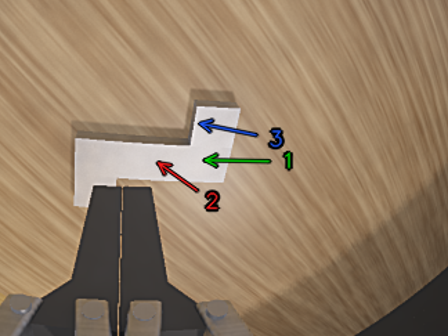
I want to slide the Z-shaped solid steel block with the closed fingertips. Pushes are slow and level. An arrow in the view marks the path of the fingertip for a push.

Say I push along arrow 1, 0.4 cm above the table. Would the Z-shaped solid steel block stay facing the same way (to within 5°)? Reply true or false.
true
